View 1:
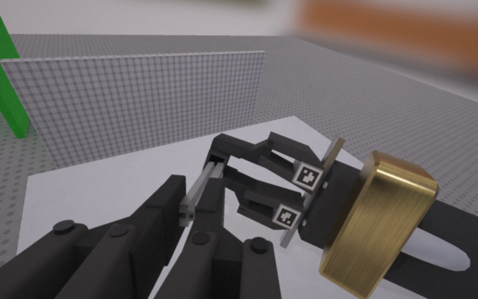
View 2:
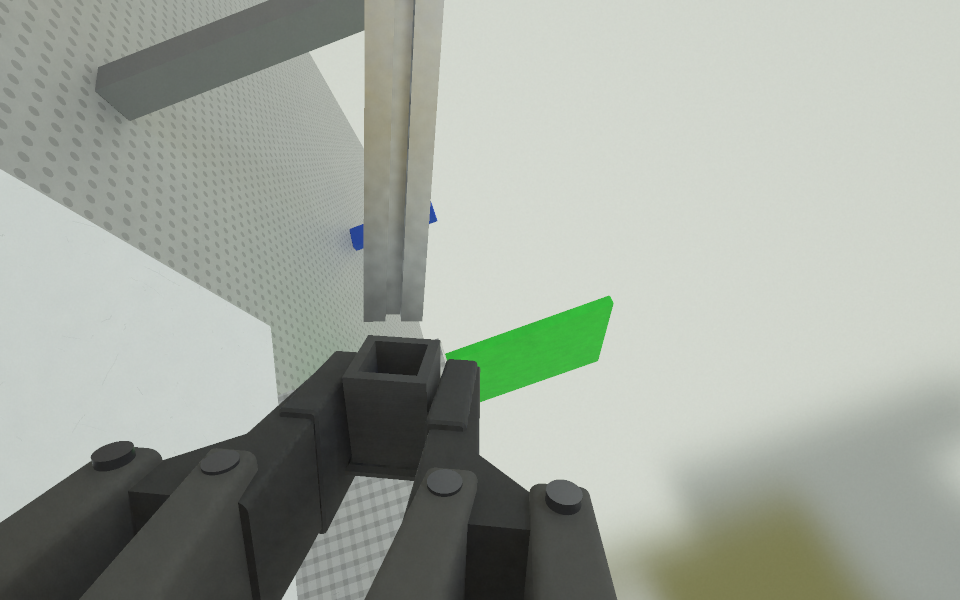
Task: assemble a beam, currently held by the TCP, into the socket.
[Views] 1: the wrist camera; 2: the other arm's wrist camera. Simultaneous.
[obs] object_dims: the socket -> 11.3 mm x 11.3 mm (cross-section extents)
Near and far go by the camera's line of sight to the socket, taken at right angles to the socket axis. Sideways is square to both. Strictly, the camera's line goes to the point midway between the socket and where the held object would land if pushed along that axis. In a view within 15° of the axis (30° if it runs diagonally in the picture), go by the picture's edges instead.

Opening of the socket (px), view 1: [215, 163]
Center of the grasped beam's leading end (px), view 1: [215, 169]
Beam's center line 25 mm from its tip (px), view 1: [209, 181]
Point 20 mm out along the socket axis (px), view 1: [210, 173]
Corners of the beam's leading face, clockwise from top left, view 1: [209, 161], [223, 162], [222, 176], [208, 175]
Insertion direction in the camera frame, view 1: [0.07, -0.29, 0.95]
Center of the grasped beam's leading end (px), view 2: [392, 308]
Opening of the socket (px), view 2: [394, 357]
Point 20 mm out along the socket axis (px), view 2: [389, 262]
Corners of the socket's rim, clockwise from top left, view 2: [375, 340], [428, 344], [417, 375], [357, 371]
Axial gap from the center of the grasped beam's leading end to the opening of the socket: 11.8 mm
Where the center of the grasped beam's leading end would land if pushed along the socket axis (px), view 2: [395, 363]
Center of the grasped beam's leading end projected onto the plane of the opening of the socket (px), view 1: [218, 163]
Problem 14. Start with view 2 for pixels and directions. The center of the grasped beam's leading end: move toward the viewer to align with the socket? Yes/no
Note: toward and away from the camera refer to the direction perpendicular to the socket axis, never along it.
No
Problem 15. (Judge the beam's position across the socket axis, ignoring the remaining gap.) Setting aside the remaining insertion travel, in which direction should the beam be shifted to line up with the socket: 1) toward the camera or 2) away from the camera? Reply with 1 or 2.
2
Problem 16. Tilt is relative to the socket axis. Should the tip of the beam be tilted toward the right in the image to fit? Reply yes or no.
yes
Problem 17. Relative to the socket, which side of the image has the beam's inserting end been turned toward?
Left
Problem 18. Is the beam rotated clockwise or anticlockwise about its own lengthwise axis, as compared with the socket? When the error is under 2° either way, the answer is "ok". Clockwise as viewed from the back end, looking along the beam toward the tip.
Anticlockwise
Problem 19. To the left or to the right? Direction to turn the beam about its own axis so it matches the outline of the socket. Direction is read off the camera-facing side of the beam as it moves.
Left
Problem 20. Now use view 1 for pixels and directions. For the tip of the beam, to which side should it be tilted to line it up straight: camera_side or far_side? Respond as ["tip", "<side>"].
["tip", "camera_side"]
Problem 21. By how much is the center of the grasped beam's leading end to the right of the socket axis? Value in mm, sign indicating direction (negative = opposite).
+2.1
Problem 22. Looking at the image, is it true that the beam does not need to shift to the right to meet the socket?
Yes
